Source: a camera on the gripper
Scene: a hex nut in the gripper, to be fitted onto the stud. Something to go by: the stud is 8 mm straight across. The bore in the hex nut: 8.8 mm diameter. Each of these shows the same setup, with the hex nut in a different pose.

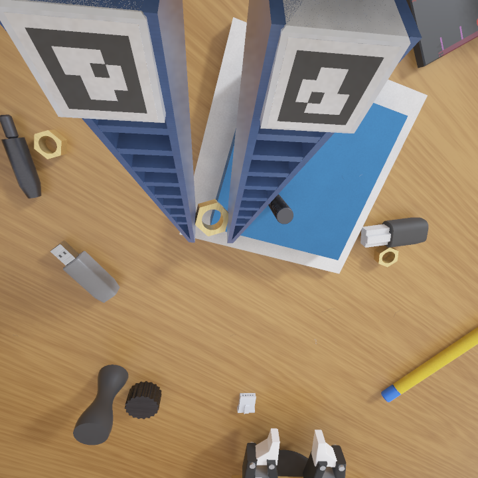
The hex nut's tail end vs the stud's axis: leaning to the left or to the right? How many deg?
right, 8°

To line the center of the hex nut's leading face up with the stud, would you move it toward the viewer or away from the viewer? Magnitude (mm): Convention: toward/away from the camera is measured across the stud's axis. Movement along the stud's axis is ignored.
away, 12.1 mm

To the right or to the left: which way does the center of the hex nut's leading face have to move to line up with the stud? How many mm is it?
right, 30.6 mm

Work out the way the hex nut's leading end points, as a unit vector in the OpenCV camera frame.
[-0.22, -0.35, 0.91]

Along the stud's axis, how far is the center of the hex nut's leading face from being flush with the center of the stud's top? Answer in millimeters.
1.2 mm

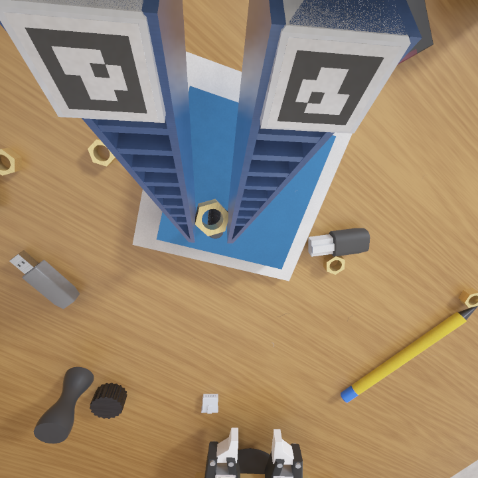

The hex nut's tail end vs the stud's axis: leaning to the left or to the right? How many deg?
right, 7°

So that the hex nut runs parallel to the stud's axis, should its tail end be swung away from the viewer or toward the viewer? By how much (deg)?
away, 4°

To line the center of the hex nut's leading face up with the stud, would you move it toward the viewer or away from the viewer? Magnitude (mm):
away, 11.6 mm

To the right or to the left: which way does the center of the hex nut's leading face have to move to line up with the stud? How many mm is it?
right, 2.1 mm

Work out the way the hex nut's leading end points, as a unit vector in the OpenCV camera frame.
[-0.21, -0.33, 0.92]

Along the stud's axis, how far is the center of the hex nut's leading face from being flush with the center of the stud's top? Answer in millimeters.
10.1 mm

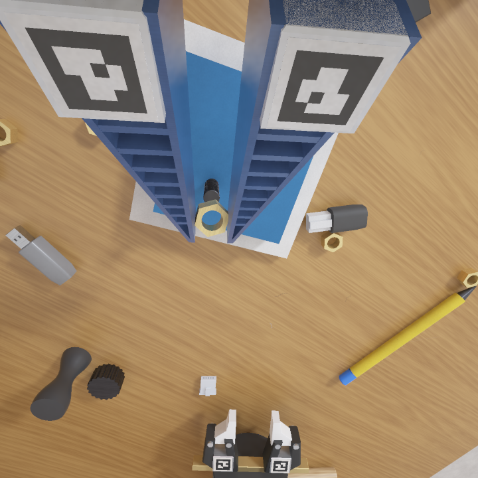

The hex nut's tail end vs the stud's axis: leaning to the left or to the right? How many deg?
right, 5°

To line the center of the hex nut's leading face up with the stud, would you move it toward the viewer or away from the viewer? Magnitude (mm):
toward, 3.2 mm

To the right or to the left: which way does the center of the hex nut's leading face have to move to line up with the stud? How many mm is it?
0.0 mm

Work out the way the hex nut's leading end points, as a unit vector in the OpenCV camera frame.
[-0.17, -0.40, 0.90]

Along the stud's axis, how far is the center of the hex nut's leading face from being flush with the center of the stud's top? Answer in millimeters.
16.3 mm

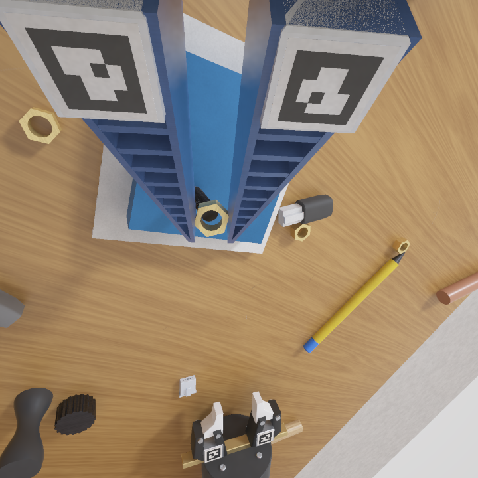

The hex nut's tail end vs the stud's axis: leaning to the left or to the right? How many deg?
left, 17°

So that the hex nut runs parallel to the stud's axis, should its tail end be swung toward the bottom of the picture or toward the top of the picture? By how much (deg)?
down, 6°

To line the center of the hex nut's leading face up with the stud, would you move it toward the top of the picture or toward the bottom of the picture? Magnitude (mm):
down, 0.2 mm

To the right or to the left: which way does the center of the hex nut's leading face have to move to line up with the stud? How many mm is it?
0.0 mm

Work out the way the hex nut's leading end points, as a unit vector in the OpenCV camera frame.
[-0.08, -0.40, 0.91]

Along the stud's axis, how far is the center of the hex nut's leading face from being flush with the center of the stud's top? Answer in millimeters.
2.1 mm

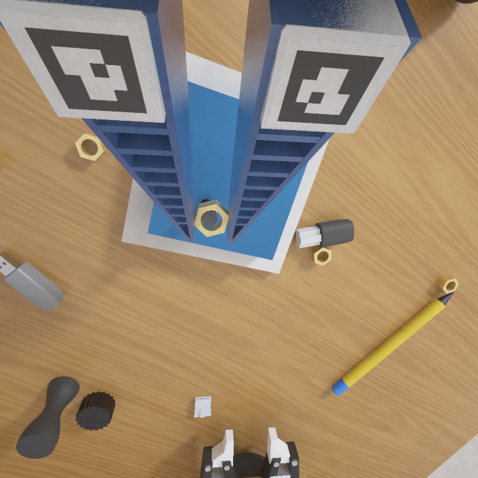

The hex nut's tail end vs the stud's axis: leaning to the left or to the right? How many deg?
left, 5°

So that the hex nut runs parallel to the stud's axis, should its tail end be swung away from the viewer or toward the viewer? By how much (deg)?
toward, 2°

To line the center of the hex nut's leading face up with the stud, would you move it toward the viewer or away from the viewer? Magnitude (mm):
away, 6.0 mm

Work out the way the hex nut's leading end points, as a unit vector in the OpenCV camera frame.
[-0.08, -0.40, 0.91]

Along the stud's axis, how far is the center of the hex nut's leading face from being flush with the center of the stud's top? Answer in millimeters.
15.1 mm

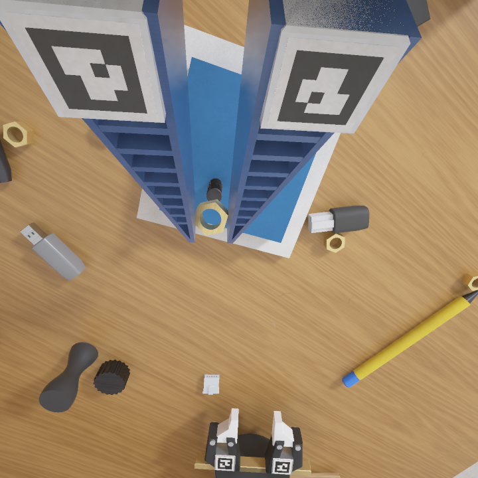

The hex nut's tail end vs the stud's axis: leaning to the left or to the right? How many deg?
left, 6°

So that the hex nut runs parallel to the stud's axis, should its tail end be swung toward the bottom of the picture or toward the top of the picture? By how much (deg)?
down, 4°

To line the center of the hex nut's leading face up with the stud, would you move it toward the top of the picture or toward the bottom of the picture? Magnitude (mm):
up, 3.1 mm

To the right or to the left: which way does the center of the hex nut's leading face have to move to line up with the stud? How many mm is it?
0.0 mm

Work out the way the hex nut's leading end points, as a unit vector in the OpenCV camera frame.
[0.05, -0.32, 0.95]

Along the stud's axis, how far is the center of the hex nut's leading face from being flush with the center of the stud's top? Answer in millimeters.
Unclear from nearly end-on: roughly 9 to 25 mm. A look from the side would settle it.
